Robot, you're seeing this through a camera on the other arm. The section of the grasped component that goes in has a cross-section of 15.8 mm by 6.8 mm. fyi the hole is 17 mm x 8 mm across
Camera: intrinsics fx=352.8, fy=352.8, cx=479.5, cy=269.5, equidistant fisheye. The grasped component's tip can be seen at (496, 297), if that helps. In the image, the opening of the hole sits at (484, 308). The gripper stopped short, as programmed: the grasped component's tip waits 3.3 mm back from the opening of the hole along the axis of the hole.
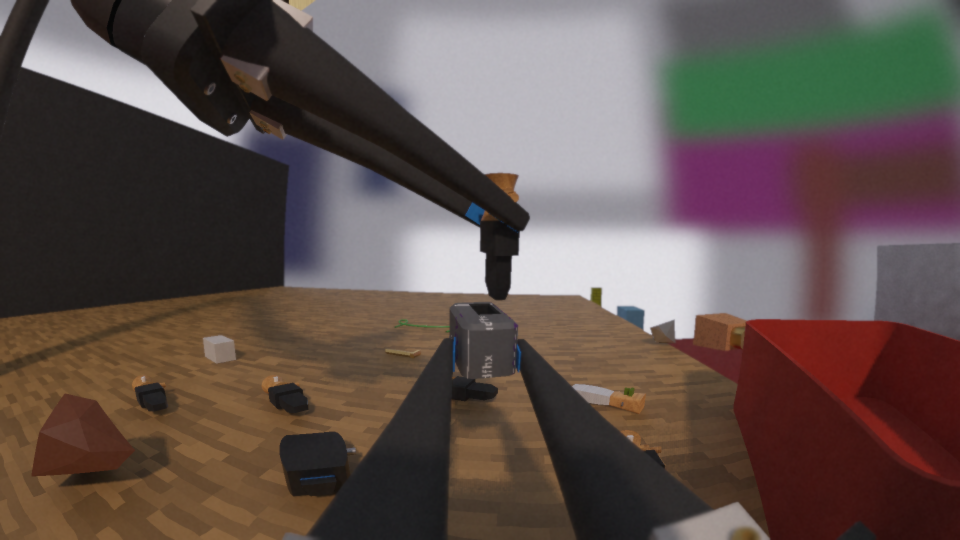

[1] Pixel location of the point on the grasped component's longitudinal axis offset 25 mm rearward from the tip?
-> (498, 240)

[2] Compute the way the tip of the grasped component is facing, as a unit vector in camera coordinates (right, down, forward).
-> [-0.03, 0.99, 0.14]

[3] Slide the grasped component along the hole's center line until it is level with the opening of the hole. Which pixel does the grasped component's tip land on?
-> (496, 305)

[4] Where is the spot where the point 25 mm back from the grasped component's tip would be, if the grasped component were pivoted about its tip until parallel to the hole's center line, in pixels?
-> (498, 240)

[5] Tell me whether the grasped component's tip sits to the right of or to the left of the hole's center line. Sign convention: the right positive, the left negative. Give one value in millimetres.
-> 5.3

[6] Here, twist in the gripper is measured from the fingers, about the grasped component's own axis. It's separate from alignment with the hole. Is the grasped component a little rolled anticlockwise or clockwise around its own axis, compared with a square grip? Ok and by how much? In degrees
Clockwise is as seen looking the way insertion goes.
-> 9 degrees clockwise

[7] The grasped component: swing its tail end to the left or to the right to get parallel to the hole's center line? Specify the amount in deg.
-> 0 degrees

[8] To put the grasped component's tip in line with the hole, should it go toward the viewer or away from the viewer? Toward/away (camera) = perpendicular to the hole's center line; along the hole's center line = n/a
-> Toward

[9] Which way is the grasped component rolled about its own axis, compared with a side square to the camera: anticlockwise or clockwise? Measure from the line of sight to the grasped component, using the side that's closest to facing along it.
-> Anticlockwise

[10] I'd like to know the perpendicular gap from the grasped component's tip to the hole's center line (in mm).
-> 9.0
